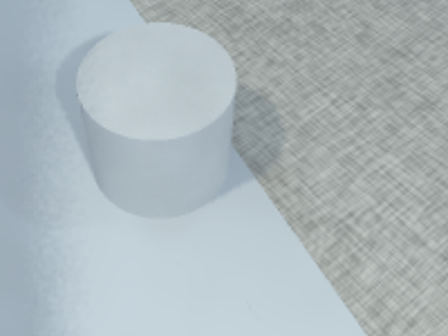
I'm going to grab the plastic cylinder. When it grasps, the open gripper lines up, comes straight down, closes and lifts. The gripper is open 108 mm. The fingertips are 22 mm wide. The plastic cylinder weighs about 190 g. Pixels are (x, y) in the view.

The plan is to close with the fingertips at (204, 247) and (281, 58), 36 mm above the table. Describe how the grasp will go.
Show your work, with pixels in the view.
Way in: clear.
The fingers overlap it by 23 mm from their tips.
They meet a corner or a slope.
That's too steep for friction to hold.
Answer: It slips out as the fingers close.
